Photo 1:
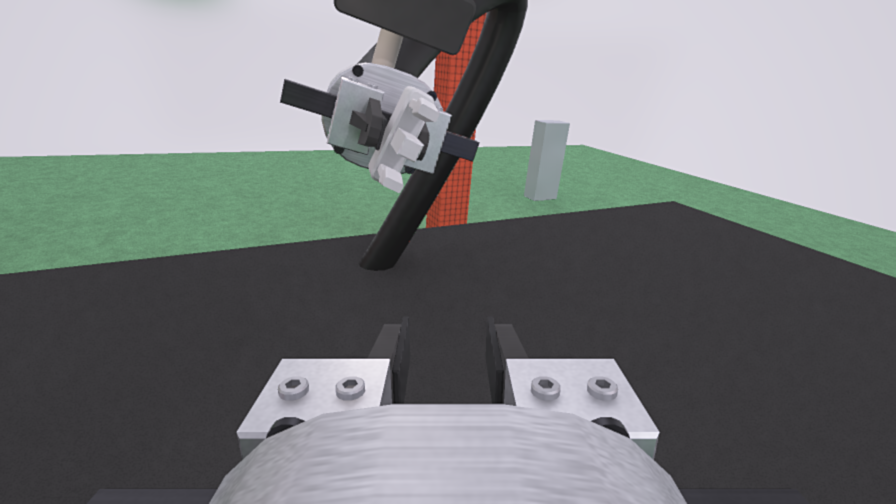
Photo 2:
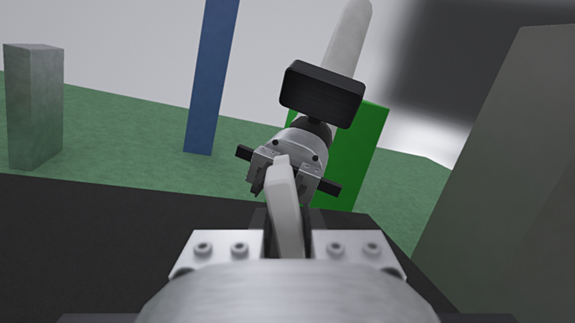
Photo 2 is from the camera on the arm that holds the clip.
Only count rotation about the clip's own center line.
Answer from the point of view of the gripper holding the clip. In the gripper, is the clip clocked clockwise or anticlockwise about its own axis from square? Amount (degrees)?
10° anticlockwise
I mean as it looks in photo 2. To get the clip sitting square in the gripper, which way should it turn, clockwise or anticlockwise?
Clockwise
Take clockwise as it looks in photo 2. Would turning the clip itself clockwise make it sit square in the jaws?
Yes
